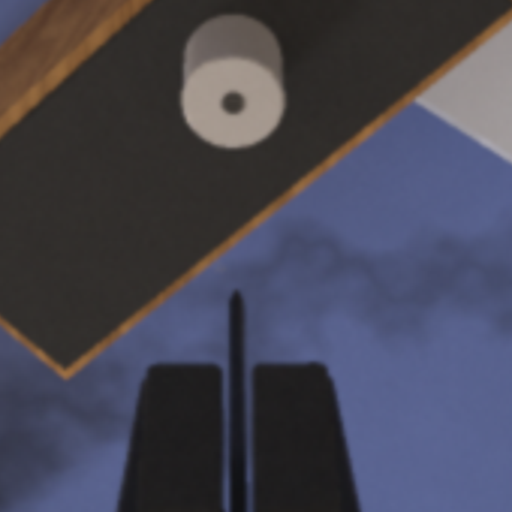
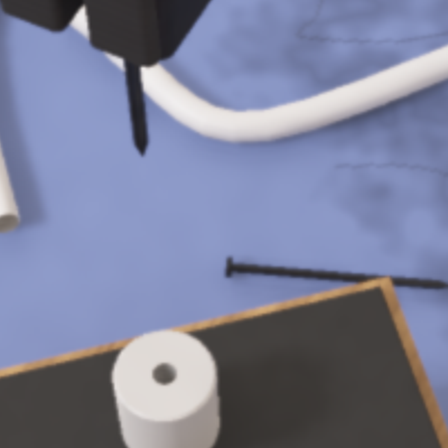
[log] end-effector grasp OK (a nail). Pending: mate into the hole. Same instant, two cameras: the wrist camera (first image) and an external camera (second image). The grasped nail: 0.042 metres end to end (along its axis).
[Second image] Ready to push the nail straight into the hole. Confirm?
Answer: Yes. It's lined up and straight, so push it straight in.
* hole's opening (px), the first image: (233, 103)
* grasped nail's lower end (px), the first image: (236, 289)
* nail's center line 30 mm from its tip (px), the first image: (237, 458)
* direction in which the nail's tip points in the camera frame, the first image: [0.01, -0.51, 0.86]
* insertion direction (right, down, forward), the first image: [0.01, -0.51, 0.86]
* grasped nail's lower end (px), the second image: (142, 155)
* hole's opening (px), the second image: (164, 373)
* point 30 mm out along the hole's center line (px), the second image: (150, 256)
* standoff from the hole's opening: 50 mm
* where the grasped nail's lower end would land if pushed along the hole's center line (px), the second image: (166, 370)
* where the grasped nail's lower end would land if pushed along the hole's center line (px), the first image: (233, 99)

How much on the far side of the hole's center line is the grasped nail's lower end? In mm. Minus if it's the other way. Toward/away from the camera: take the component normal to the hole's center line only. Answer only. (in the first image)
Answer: -1
